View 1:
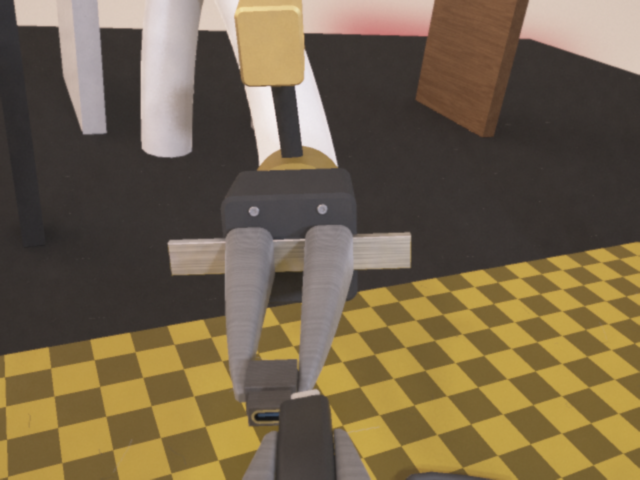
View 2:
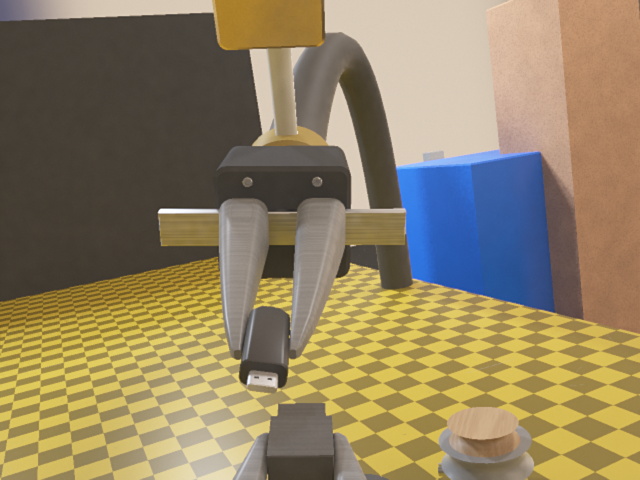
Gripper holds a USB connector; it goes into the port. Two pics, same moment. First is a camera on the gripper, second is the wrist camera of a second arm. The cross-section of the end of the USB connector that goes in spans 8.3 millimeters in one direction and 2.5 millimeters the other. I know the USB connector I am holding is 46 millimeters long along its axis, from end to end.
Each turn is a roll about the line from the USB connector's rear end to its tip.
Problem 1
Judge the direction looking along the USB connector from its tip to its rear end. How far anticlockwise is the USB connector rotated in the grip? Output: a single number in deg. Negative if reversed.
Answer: -9
